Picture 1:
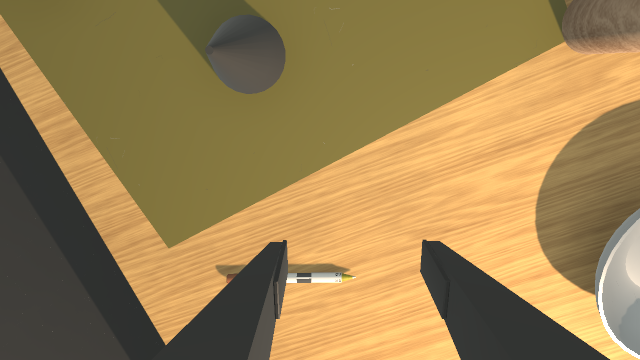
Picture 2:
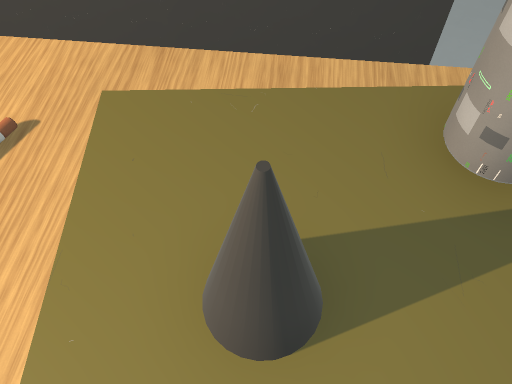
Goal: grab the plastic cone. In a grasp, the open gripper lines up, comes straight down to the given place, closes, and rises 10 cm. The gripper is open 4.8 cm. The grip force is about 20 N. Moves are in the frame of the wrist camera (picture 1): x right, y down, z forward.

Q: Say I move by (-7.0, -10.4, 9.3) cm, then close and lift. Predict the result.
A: It's held firmly, and lifts cleanly.
